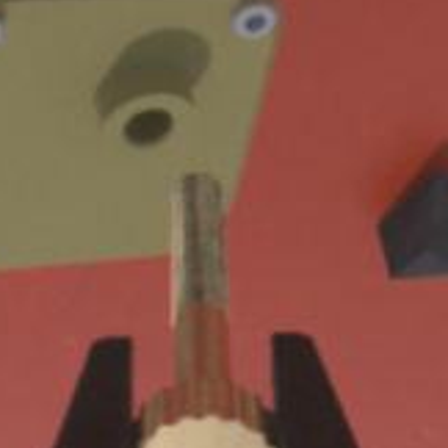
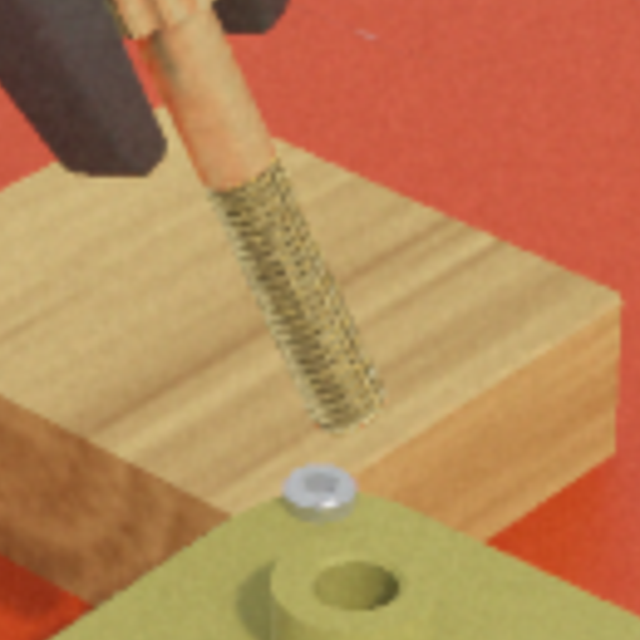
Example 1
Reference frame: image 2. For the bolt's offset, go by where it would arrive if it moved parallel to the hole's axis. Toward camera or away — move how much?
4 mm toward the camera.

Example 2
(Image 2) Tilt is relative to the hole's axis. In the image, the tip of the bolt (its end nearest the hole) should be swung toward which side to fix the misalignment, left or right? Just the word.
left

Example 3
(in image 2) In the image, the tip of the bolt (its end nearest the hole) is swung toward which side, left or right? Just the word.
right

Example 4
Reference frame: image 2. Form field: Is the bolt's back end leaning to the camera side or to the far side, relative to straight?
The back end leans 2° to the camera side.

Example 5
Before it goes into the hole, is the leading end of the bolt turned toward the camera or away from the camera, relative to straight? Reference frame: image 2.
away
